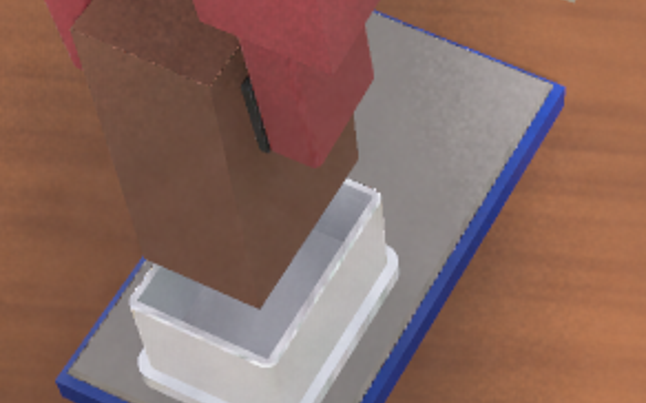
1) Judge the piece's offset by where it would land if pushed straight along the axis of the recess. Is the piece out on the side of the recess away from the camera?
Yes

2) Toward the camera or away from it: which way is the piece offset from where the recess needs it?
Away

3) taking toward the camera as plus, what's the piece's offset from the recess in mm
-0.8 mm

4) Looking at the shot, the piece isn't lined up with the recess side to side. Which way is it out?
Right

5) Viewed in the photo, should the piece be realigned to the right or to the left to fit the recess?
Left

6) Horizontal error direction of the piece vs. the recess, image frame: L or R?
R
